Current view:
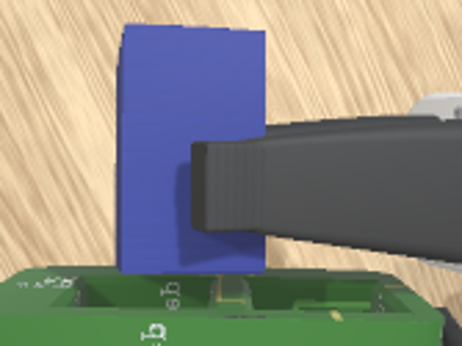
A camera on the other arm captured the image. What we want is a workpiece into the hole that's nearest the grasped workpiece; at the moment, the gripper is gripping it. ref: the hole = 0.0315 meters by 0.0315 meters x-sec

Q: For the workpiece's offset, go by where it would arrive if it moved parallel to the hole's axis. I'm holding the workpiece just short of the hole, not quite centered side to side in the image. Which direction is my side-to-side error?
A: Rightward.
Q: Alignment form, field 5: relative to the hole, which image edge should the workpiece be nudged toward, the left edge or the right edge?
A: Left edge
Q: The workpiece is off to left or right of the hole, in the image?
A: Right
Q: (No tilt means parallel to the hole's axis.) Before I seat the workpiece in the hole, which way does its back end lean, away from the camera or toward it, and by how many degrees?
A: Away from the camera, by 7.2 degrees.
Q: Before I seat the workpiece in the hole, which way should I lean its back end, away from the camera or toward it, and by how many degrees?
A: Toward the camera, by 7.2 degrees.
